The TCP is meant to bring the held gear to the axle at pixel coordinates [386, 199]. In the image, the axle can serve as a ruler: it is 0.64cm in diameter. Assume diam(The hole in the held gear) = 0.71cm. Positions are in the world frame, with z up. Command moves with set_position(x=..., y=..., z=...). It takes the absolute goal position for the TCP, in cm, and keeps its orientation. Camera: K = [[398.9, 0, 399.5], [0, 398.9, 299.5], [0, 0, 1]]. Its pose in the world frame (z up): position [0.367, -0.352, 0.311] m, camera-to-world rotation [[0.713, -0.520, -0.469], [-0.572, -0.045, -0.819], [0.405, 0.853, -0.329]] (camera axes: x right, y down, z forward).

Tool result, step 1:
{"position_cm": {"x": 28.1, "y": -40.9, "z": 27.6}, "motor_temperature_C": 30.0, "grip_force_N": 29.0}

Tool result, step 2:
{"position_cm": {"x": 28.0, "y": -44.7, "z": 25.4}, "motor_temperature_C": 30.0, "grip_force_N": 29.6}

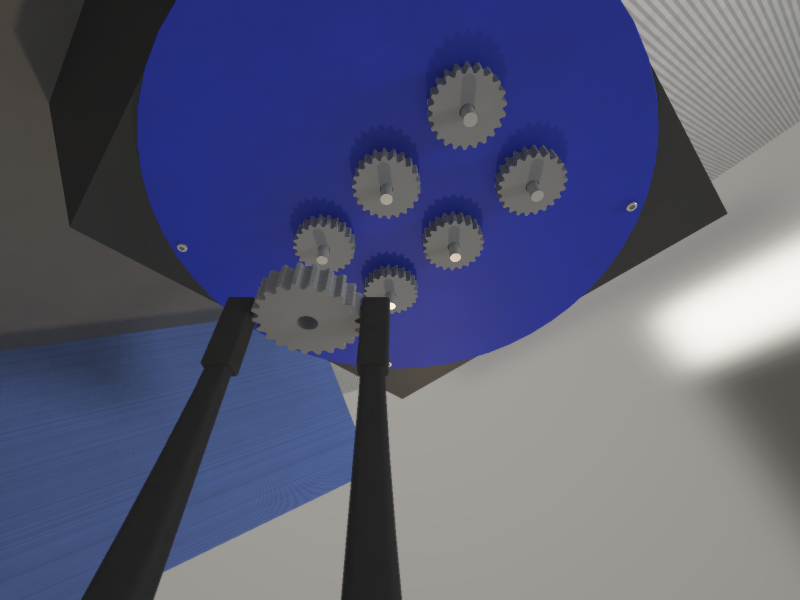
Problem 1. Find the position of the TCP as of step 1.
{"x": 28.1, "y": -40.9, "z": 27.6}
